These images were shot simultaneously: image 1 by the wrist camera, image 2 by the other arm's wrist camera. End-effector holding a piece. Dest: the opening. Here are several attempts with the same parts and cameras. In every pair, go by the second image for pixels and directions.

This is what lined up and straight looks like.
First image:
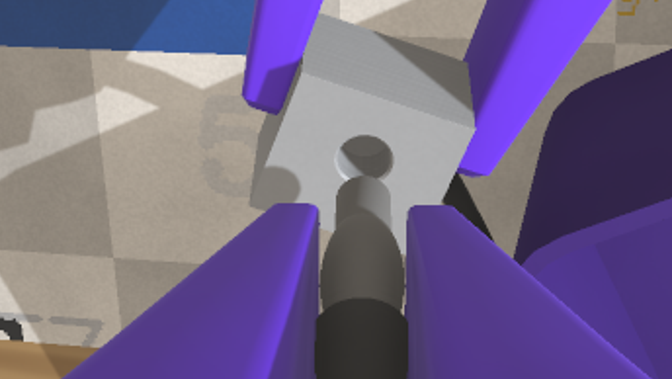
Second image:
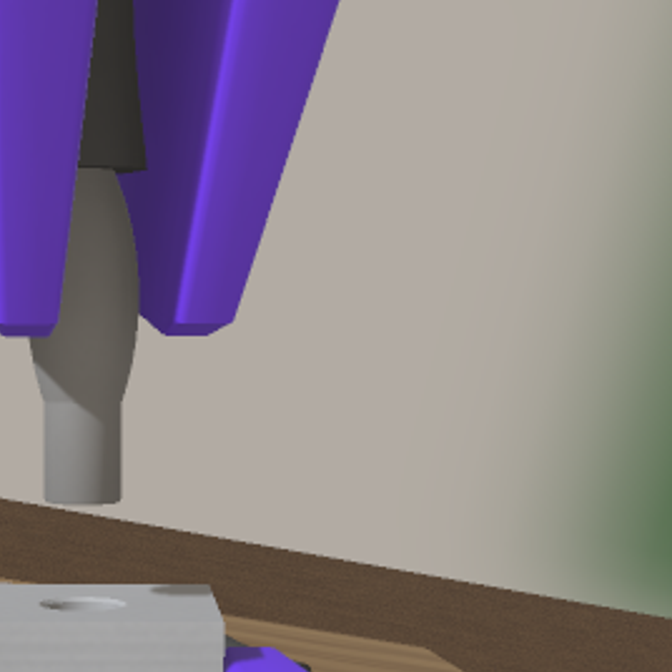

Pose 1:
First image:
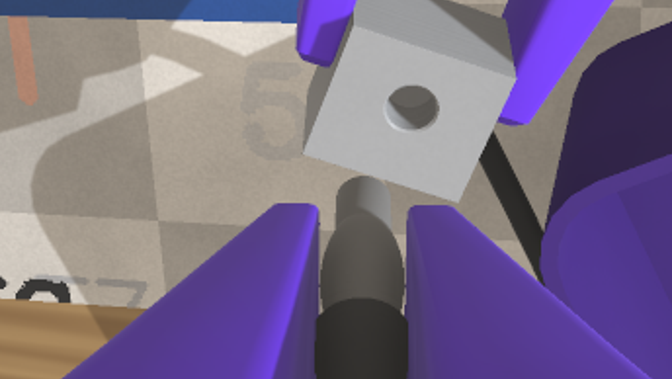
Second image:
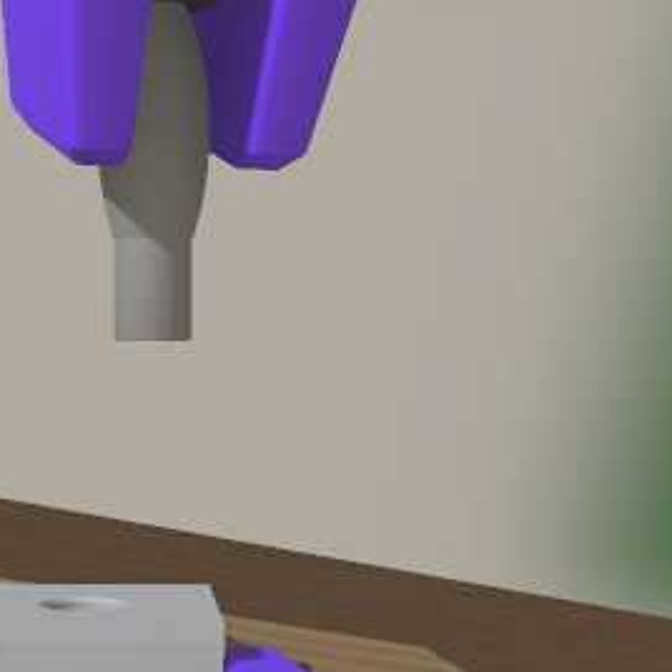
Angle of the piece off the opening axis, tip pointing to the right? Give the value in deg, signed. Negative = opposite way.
0.0
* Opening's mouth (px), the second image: (82, 603)
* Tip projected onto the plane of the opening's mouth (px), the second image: (151, 600)
